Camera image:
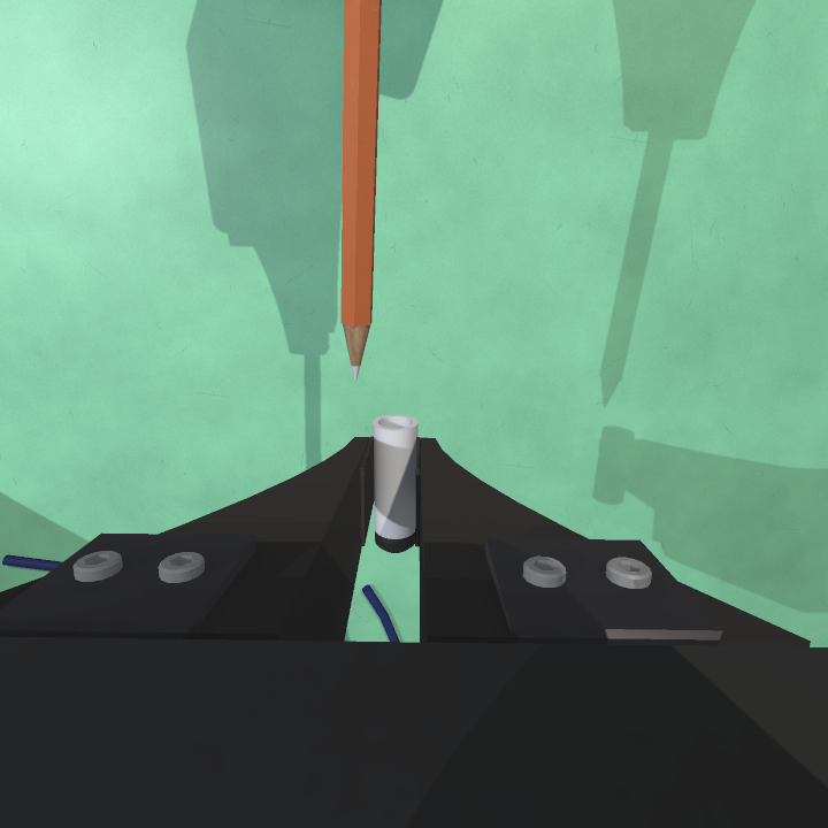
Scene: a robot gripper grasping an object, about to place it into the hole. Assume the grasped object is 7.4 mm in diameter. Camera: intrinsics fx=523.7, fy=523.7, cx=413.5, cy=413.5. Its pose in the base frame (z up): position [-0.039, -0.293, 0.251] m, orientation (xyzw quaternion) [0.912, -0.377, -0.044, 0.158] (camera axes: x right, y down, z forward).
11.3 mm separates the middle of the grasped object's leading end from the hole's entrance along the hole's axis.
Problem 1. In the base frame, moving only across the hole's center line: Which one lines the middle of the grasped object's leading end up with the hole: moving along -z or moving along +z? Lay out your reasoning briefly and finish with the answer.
Move right ≈ 9.2 mm, along [0.71, -0.71, -0.03]
Move to the far side ≈ 1.1 mm, along [-0.01, 0.04, -1.00]
z: 9.2 × -0.03 + 1.1 × -1.0 = -1.4 mm
Answer: -z

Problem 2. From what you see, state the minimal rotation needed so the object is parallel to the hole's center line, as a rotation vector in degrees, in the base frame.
[0, 0, 3]

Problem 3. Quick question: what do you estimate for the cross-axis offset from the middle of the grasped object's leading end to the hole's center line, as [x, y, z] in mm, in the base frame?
[6.5, -6.5, -1.4]

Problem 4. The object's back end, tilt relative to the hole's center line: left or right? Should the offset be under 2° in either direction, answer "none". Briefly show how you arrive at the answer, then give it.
Leading end at (355, 378)
50 mm back along its center line: (360, 136)
If it were straight, that would be at (348, 135)
The difference has a component of 11.9 px right
At about 5.08 px/mm, that's 11.9 / 5.08 = 2.3 mm
Its back end leans asin(2.3 / 50) = 3° that way, so its leading end points left
Answer: Right

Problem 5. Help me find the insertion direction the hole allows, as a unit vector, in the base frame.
[-0.71, -0.71, -0.02]
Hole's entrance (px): (395, 422)
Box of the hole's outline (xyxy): [378, 416, 412, 428]
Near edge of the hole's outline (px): (396, 428)
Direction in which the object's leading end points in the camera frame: [-0.06, 0.94, 0.35]
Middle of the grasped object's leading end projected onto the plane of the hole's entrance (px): (356, 424)
